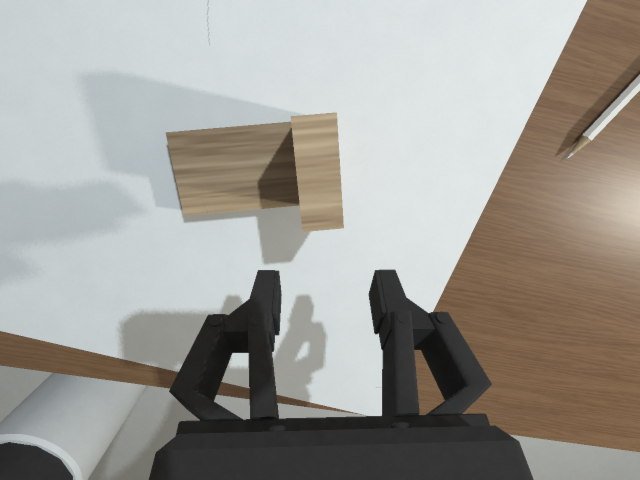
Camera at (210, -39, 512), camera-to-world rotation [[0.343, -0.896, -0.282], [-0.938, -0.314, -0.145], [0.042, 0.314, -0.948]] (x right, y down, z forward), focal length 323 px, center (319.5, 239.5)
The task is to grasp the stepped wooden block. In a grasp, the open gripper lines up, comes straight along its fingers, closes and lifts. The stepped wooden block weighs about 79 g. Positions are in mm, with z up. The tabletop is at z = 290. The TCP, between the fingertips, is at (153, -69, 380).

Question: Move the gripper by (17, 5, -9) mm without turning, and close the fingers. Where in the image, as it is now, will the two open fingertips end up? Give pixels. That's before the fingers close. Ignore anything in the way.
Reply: (282, 239) and (371, 239)

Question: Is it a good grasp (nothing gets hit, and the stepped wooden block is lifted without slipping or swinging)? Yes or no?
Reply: No

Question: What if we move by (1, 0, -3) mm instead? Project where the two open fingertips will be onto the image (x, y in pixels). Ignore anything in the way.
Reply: (282, 277) and (370, 276)

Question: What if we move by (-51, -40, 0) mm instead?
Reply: (324, 390) and (403, 389)

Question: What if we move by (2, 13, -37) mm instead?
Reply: (265, 242) and (339, 242)

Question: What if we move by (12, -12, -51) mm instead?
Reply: (311, 233) and (380, 233)
